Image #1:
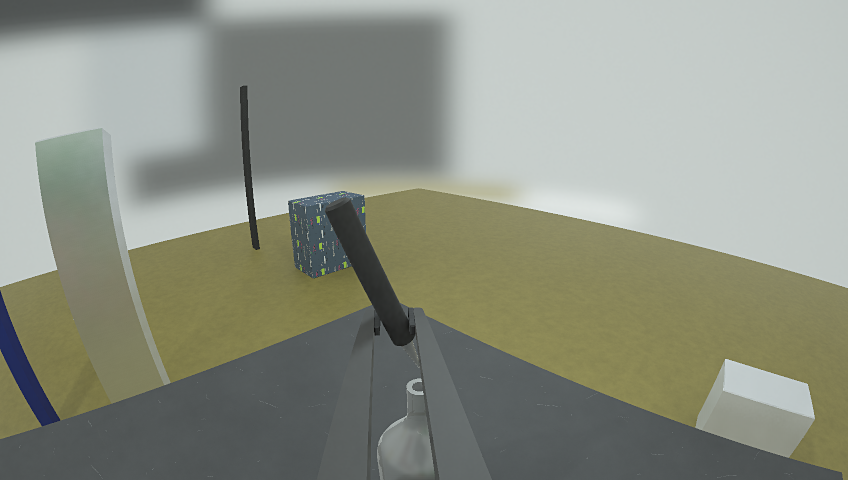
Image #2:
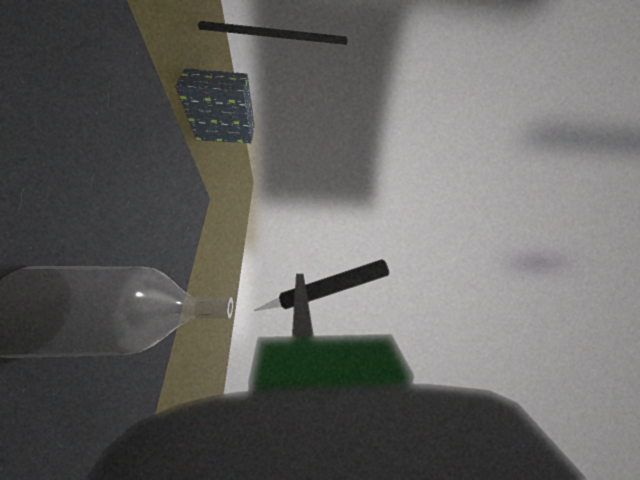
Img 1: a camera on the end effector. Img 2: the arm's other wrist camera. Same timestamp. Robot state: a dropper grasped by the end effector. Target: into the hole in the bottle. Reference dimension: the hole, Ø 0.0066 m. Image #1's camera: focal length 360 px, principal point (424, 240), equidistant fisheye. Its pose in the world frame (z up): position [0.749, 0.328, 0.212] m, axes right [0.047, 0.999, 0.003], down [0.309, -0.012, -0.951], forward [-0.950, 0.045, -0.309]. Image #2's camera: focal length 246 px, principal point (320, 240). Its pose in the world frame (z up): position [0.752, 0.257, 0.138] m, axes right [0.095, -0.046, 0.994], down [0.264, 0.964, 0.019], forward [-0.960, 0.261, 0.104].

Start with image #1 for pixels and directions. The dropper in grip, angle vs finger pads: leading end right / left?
Right

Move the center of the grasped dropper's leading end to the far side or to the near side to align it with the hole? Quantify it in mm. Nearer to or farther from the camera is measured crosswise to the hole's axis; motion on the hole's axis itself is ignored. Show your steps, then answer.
Image #1: leading end at (419, 367), hole at (419, 386)
Image #2: leading end at (254, 310), hole at (230, 307)
Let g be the gap along the axis, d the offset away from image #1's camera, and s the offset to the right in image #1
s ≈ 0.2 mm
In image #1 it looks 8.3 mm out along the axis: 0.75 g + 0.66 d = 8.3
In image #2 it looks 12.7 mm out along the axis: 0.97 g + 0.2 d + 0.11 s = 12.7
Solving: g = 13.7 mm, d = -3.0 mm
=> Far side, 3.0 mm

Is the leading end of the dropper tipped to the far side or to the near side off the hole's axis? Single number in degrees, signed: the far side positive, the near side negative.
+4

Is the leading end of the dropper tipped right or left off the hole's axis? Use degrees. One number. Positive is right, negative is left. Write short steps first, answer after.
Leading end at (419, 367)
50 mm back along its center line: (367, 267)
If it were straight, that would be at (419, 255)
The difference has a component of 51.4 px left
At about 2.82 px/mm, that's 51.4 / 2.82 = 18.2 mm
Its rear end leans asin(18.2 / 50) = 21° that way, so its leading end points right
=> +21
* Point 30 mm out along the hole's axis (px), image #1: (419, 330)
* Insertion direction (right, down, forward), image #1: [0.00, 0.95, 0.31]
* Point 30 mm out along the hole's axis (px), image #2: (284, 307)
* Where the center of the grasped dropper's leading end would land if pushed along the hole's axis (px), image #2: (229, 310)
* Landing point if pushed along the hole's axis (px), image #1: (419, 391)

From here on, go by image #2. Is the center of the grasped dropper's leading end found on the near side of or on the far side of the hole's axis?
Near side

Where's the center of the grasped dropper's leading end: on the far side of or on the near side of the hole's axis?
Near side
